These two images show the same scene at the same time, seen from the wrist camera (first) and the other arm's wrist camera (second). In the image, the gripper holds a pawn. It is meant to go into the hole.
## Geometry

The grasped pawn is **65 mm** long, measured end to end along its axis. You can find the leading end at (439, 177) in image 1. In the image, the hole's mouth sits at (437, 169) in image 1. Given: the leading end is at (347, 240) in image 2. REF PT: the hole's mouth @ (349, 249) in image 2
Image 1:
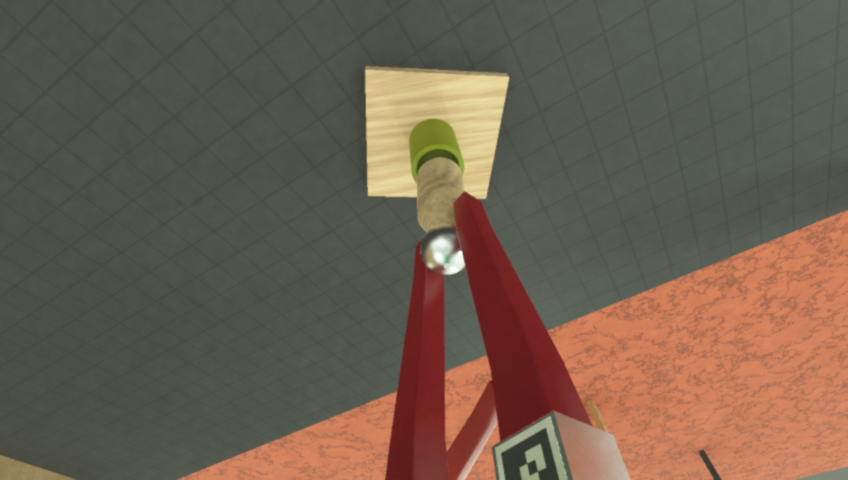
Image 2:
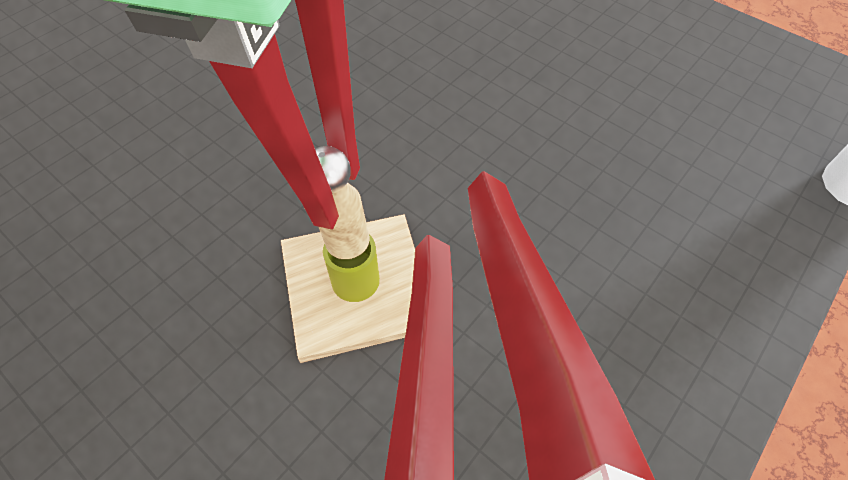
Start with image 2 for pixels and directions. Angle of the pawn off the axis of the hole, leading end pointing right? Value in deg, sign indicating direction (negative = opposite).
+3
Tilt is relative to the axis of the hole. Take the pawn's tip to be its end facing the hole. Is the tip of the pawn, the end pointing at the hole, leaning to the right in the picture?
Yes
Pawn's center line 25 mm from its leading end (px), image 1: (442, 205)
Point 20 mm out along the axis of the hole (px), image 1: (441, 189)
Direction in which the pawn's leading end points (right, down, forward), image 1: [-0.01, -0.62, 0.78]
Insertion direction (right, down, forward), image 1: [-0.06, -0.62, 0.78]
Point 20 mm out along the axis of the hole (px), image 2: (344, 227)
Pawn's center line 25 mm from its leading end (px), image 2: (338, 212)
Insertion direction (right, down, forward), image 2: [-0.01, 0.54, 0.84]
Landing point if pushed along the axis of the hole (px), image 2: (349, 249)
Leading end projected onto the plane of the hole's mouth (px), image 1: (437, 169)
